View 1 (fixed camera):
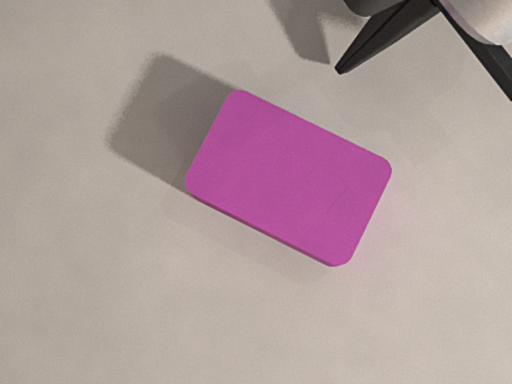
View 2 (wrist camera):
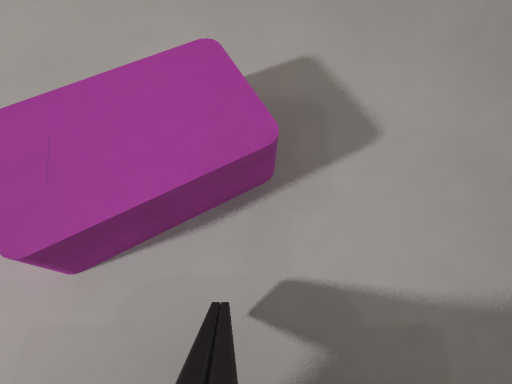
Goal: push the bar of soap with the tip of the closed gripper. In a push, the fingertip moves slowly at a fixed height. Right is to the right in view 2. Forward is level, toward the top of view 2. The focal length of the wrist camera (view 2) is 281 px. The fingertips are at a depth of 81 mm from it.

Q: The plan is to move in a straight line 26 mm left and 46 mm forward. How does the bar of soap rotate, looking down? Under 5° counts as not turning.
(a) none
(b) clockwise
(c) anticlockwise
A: a
